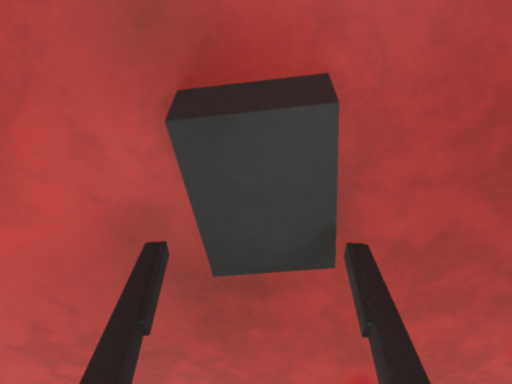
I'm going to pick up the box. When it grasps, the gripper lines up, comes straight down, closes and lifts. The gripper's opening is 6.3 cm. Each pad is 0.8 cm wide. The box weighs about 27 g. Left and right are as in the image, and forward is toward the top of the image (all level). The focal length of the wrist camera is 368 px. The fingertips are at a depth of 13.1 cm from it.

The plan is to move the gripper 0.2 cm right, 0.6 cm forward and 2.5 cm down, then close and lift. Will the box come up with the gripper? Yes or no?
Yes

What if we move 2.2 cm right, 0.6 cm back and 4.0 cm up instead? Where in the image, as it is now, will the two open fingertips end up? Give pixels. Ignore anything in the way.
(223, 368) and (444, 370)

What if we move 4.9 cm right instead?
(304, 248) and (481, 249)

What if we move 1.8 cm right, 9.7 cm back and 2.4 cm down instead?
(233, 330) and (342, 330)

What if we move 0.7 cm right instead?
(189, 247) and (365, 249)
